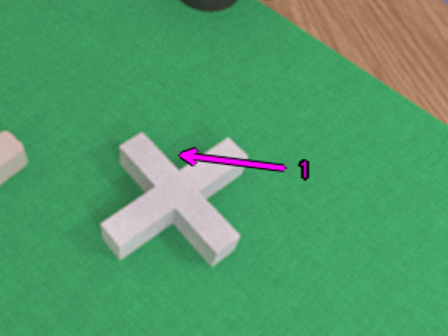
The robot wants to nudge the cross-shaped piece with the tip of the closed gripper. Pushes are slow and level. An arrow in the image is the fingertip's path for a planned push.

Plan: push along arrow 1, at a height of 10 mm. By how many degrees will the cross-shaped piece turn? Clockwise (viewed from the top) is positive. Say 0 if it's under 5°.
-36
